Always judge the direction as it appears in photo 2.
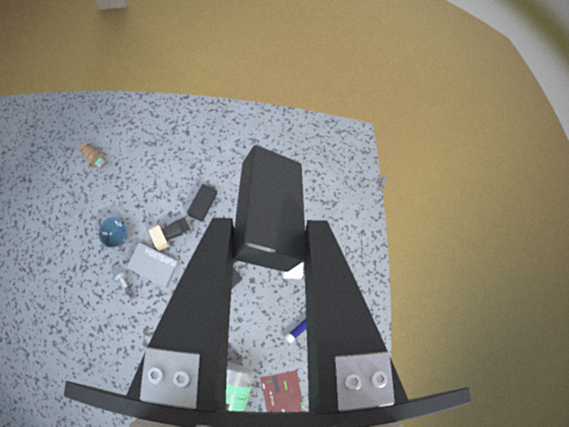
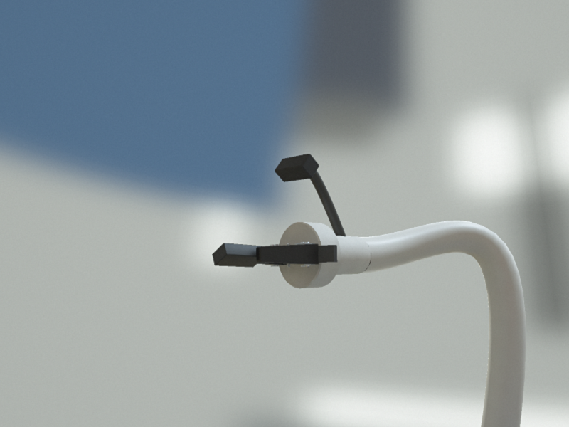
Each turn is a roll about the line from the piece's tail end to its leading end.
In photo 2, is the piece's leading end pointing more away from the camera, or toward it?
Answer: Toward
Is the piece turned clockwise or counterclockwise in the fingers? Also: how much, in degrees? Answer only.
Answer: 27 degrees counterclockwise
